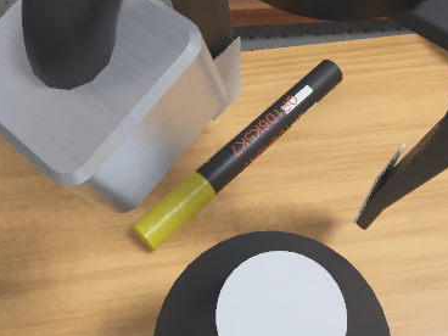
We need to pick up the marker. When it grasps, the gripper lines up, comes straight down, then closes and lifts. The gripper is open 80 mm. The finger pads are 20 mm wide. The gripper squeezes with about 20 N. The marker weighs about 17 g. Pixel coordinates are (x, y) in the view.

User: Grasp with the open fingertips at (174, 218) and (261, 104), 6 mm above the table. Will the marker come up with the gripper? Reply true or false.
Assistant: false
